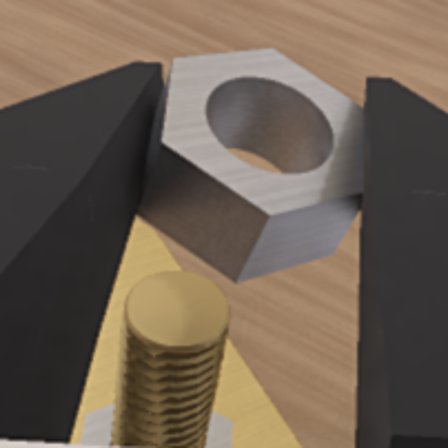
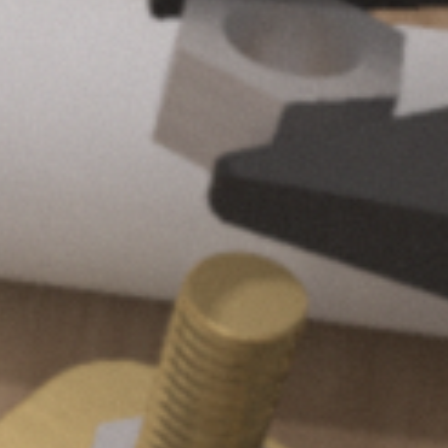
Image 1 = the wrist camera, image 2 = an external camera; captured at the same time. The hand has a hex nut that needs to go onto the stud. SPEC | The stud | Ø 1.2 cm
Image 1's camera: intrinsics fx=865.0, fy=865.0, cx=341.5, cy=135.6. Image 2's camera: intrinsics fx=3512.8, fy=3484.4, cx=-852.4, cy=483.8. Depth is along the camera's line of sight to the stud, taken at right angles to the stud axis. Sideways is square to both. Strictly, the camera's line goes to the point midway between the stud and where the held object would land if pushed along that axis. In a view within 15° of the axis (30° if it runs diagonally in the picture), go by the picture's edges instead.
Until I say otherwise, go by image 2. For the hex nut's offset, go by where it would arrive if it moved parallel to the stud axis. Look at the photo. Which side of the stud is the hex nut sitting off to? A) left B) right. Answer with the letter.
A

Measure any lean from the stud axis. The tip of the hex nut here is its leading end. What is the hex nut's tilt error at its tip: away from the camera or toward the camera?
The tip is off by 12° toward the camera.

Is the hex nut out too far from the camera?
Yes
